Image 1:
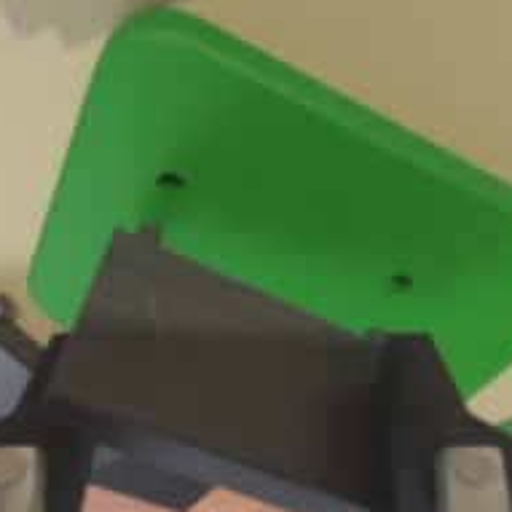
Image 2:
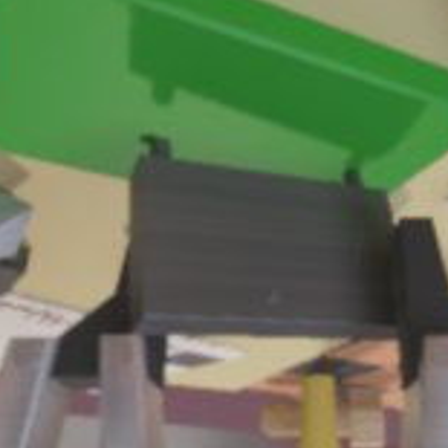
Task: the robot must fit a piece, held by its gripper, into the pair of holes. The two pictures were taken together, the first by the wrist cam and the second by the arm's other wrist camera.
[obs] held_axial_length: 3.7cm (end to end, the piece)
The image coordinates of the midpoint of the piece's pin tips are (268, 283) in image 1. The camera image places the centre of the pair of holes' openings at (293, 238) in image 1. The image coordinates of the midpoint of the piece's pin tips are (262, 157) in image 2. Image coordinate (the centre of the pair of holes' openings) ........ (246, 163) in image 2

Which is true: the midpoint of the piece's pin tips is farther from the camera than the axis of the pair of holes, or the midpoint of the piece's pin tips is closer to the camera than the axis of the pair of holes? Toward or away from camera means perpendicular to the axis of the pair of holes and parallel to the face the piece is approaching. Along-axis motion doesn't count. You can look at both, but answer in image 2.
closer

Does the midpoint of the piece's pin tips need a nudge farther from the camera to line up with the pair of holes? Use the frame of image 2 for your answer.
yes

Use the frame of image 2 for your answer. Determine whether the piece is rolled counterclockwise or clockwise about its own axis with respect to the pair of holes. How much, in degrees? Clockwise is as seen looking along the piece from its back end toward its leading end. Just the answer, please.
counterclockwise, 1 deg

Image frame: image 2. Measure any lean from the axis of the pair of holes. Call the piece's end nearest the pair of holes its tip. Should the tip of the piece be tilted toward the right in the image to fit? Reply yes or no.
yes

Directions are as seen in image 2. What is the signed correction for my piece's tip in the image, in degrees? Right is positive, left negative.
8°

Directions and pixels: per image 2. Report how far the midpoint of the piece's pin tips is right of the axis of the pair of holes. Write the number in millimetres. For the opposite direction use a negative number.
3.3

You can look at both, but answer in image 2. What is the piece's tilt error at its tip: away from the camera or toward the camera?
The tip is off by 4° away from the camera.

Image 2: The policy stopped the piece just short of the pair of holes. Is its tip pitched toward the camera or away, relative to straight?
Its tip is pitched away from the camera.

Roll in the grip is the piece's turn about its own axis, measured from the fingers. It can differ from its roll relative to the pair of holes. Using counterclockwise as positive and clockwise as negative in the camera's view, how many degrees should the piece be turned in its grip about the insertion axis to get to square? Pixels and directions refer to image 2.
+25°

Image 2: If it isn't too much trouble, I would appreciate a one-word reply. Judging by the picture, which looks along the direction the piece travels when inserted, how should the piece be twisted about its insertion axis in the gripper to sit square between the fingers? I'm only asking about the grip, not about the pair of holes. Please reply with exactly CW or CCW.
CCW
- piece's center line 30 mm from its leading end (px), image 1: (243, 436)
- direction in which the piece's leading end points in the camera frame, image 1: [0.14, -0.77, 0.62]
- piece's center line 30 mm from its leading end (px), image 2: (281, 295)
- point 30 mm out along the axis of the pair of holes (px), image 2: (240, 299)
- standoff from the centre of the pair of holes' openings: 2.6 mm
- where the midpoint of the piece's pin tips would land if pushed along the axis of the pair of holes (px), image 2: (262, 146)
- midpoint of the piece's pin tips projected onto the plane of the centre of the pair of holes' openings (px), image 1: (268, 273)

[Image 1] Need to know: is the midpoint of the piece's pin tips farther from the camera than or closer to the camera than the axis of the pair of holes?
farther

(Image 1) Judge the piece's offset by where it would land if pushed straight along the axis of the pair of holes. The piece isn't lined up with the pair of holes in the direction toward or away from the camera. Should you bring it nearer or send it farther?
Nearer

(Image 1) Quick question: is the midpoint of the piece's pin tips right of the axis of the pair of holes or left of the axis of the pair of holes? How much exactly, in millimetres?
left, 4.4 mm
